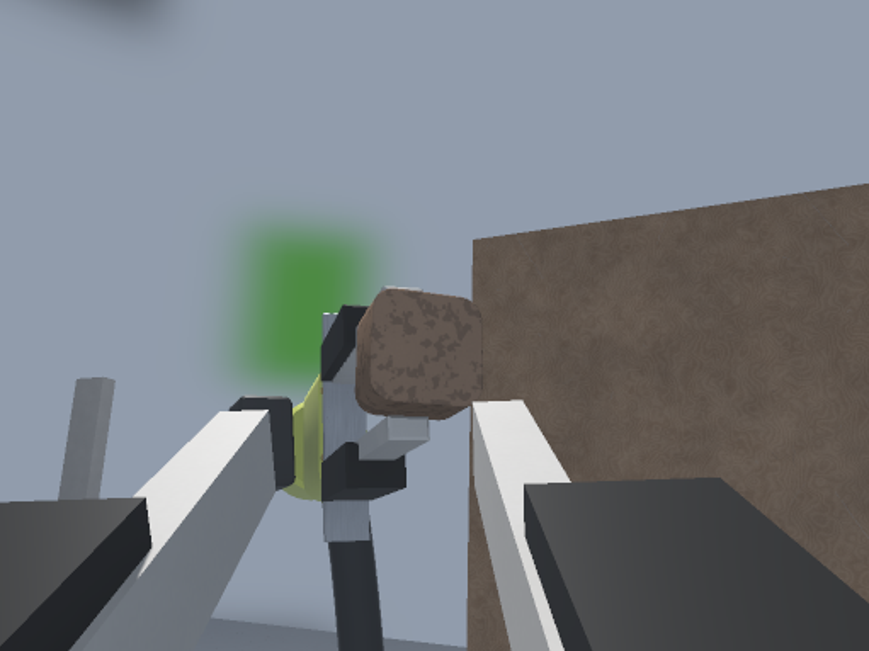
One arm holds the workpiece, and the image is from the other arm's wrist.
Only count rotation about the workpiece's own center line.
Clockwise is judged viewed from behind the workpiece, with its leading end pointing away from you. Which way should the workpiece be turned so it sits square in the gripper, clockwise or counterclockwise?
clockwise
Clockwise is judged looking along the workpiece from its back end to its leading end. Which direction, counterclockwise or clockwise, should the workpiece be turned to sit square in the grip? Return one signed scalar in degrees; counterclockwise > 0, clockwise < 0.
-4
